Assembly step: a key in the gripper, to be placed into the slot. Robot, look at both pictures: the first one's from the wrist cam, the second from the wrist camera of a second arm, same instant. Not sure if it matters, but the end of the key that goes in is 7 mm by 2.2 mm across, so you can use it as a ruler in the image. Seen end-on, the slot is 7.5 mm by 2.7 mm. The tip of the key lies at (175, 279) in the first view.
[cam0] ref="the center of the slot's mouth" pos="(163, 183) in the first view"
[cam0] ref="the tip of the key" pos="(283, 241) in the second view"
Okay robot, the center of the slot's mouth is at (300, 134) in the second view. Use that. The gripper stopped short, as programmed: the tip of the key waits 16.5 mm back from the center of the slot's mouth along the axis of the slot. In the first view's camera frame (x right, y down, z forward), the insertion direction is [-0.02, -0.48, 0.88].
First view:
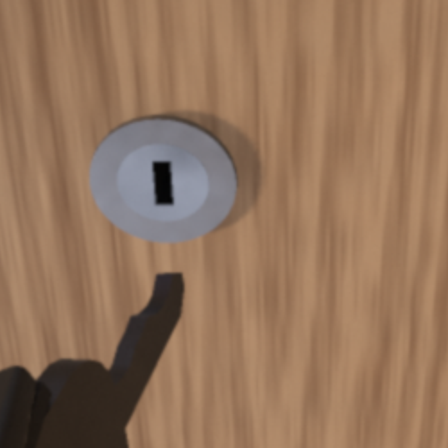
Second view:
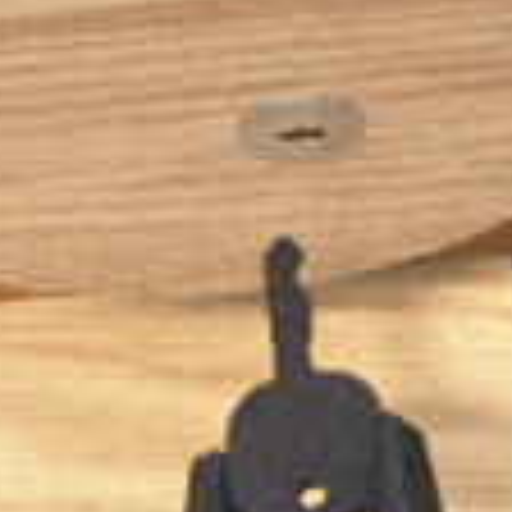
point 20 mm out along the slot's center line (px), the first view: (141, 269)
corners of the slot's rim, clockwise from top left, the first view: (151, 160), (170, 161), (174, 205), (155, 205)
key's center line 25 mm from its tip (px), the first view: (105, 413)
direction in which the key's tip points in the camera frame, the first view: [0.16, -0.45, 0.88]
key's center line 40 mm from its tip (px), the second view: (311, 477)
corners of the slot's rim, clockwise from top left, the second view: (277, 132), (324, 128), (324, 135), (278, 140)
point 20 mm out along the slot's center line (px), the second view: (311, 250)
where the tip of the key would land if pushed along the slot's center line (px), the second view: (275, 146)
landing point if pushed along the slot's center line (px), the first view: (189, 208)
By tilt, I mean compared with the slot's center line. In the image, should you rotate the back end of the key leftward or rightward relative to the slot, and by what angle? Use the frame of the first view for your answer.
Rightward, 11°
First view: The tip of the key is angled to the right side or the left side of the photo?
It is angled to the right side.
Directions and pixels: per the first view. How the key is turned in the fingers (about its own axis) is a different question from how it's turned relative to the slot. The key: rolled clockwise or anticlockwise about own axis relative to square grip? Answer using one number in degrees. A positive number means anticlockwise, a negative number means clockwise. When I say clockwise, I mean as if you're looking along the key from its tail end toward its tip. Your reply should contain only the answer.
-18
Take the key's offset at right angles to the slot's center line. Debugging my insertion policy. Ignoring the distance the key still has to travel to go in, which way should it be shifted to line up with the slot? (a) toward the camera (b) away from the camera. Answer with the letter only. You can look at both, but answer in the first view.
a
